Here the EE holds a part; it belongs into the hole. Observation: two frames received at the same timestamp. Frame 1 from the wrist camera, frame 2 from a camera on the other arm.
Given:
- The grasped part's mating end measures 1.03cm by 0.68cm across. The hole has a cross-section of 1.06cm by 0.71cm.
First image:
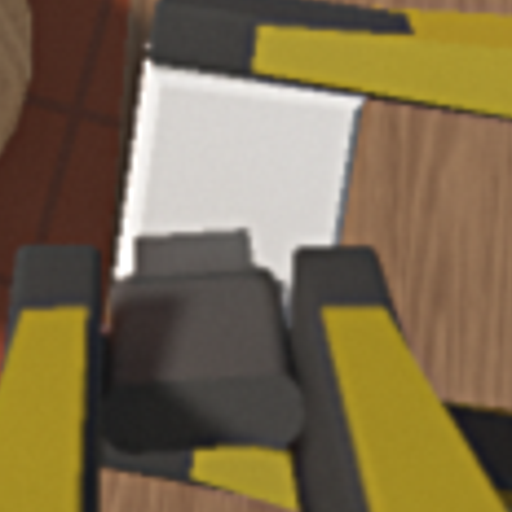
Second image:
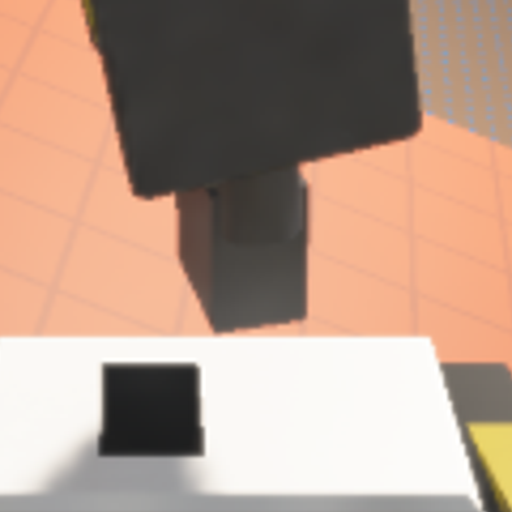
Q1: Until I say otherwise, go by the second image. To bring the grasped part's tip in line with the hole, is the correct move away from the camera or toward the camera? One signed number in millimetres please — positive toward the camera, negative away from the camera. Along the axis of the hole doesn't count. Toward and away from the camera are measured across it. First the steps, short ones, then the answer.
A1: The second image: tip at [239, 291], hole at [151, 407]
The first image: tip at [193, 265], hole at [223, 310]
Let g be the gap along the axis, d the offset away from the second image's camera, and s the offset to the right in the second image
s ≈ 6.2 mm
In the second image it looks 8.4 mm out along the axis: 0.79 g + 0.61 d - 0.02 s = 8.4
In the first image it looks -1.9 mm across the axis (right is positive): -0.94 d + 0.35 s = -1.9
Solving: g = 7.4 mm, d = 4.3 mm
Answer: 4.3
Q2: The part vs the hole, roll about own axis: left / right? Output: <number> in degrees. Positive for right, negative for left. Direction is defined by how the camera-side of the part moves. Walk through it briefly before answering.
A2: Across its tip, its midline runs from [196, 297] to [282, 285]
Matched to the hole, that would run from [195, 293] to [284, 290]
So it's rolled about 12° right
Answer: 12
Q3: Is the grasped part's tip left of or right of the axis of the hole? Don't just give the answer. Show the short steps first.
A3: Tip at [239, 291], hole at [151, 407]
Gap along the axis ≈ 7.3 mm
Pushed straight in, it lands at [236, 374]
Its miss has a component of 84.7 px right
Scale that way ≈ 13.58 px/mm
Offset = 84.7 / 13.58 = 6.2 mm
Answer: right
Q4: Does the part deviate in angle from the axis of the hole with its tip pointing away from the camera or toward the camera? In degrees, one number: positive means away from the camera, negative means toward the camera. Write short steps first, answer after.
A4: If it were straight, the part would be seen about 57° from end-on
It's seen about 58° from end-on
Its rear end leans 58 - 57 = 1° away from the camera, so its tip points toward the camera
Answer: -1
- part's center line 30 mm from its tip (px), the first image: [202, 412]
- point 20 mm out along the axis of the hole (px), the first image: [237, 393]
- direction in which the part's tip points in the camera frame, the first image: [0.02, -0.20, 0.98]
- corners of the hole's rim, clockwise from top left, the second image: [103, 364], [196, 364], [203, 454], [101, 454]
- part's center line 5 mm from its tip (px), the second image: [239, 231]
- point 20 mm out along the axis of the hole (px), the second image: [153, 164]
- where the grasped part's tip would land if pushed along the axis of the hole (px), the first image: [190, 241]
